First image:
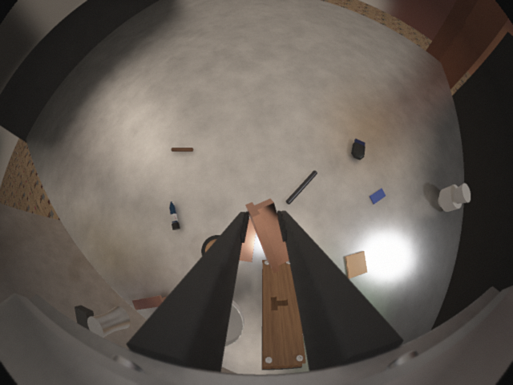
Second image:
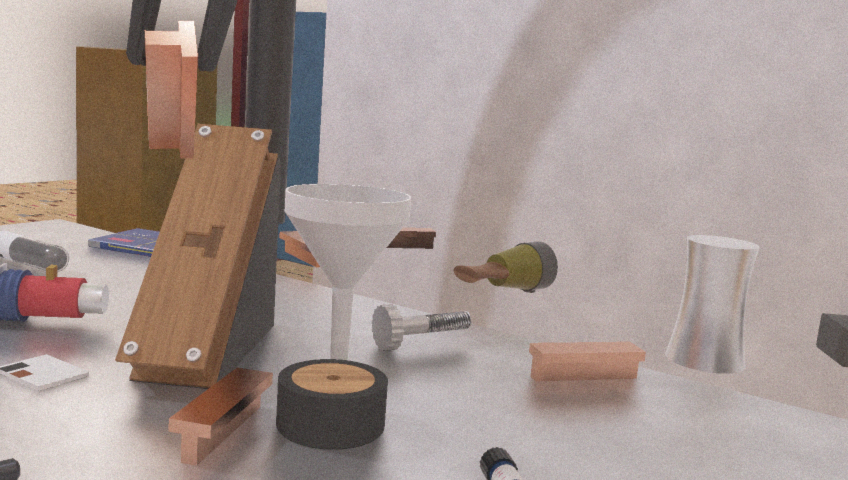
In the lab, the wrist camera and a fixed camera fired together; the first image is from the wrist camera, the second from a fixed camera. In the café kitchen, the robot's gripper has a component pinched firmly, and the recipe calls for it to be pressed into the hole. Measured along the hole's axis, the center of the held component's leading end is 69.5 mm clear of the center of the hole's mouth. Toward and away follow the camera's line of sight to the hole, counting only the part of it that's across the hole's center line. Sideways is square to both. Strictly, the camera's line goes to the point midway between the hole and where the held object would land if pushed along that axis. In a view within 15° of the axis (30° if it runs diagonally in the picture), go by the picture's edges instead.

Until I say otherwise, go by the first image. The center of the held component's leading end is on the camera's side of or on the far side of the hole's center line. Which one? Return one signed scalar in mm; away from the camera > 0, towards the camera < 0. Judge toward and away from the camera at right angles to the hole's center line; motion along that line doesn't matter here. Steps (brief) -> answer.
The first image: tip at (279, 261), hole at (279, 302)
The second image: tip at (170, 142), hole at (201, 240)
Let g be the gap along the axis, d the offset away from the first image's camera, and s the offset to the right in the first image
s ≈ -4.3 mm
In the first image it looks 32.1 mm out along the axis: 0.48 g + 0.88 d + 0.02 s = 32.1
In the second image it looks 39.5 mm out along the axis: 0.59 g - 0.59 d + 0.55 s = 39.5
Solving: g = 69.6 mm, d = -1.4 mm
Final answer: -1.4
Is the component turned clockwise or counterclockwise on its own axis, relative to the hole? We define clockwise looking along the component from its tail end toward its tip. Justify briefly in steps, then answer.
Across its tip, its midline runs from (270, 266) to (288, 257)
Matched to the hole, that would run from (269, 263) to (289, 259)
So it's rolled about 19° counterclockwise
Final answer: counterclockwise
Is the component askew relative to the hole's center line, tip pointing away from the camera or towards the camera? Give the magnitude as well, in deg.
away, 4°
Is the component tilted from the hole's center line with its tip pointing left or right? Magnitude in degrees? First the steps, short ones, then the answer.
Tip at (279, 261)
50 mm back along its center line: (262, 212)
If it were straight, that would be at (283, 209)
The difference has a component of 20.3 px left
At about 1.6 px/mm, that's 20.3 / 1.6 = 12.7 mm
Its tail end leans asin(12.7 / 50) = 15° that way, so its tip points right
Final answer: right, 15°
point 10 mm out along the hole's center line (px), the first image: (279, 298)
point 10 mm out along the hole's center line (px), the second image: (196, 228)
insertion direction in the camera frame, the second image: [0.00, 0.55, 0.84]
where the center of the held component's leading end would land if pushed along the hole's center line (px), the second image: (211, 240)
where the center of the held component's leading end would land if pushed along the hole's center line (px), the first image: (275, 303)
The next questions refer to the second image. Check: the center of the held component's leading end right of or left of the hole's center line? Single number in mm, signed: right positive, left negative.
3.9
